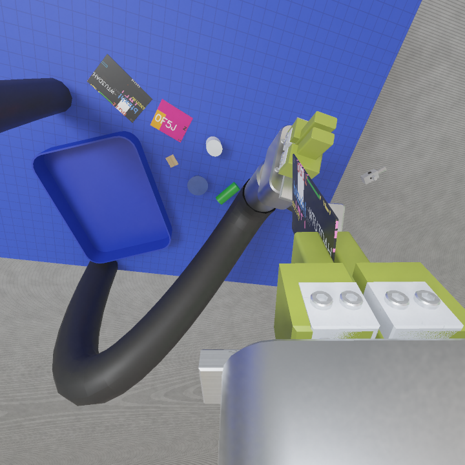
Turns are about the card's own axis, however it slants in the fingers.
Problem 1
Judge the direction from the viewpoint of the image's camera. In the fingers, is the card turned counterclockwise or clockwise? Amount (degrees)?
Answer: Counterclockwise, 5 deg
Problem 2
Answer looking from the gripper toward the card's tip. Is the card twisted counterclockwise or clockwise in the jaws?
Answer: Counterclockwise
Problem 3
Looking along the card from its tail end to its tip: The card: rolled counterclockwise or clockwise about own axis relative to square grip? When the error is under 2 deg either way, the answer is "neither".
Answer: Counterclockwise
